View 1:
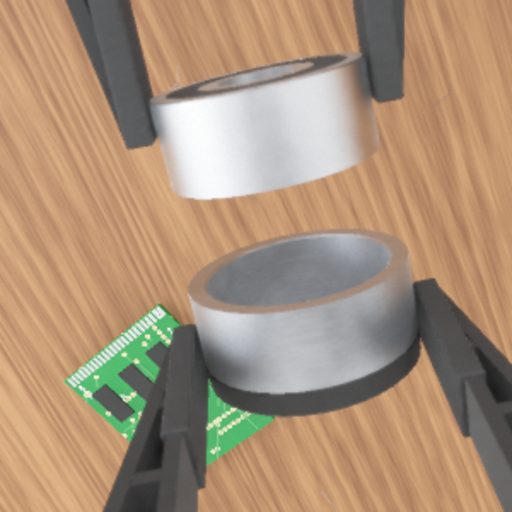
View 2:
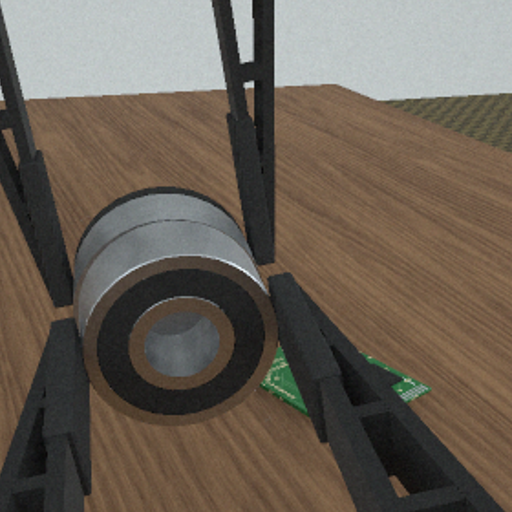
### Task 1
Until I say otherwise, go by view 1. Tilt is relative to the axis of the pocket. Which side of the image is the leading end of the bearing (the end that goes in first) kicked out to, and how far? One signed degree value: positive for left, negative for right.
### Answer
-2°

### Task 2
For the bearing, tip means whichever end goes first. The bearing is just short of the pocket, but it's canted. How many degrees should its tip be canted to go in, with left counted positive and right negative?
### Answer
+2°

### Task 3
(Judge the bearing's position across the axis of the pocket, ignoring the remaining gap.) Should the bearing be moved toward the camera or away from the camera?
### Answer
away from the camera
